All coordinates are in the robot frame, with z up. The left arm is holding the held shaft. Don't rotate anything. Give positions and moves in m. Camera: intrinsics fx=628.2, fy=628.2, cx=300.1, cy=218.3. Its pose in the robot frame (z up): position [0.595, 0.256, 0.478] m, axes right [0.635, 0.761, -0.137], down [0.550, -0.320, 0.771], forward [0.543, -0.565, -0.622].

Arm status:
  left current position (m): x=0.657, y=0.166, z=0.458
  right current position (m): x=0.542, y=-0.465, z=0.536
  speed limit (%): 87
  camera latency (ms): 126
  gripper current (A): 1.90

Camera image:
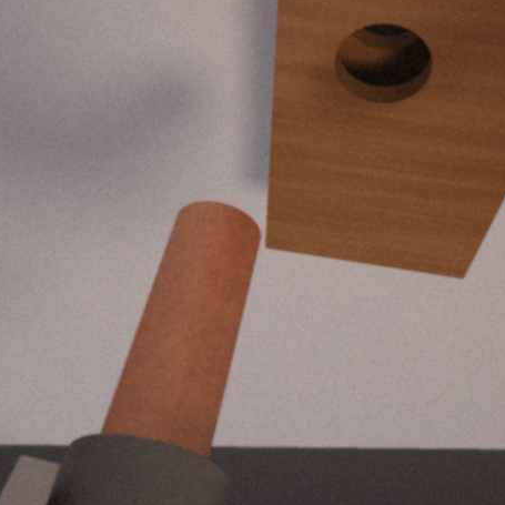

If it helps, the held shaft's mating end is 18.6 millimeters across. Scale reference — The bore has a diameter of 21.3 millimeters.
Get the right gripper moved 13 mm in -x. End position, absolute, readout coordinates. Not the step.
x=0.529, y=-0.465, z=0.536

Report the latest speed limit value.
87%
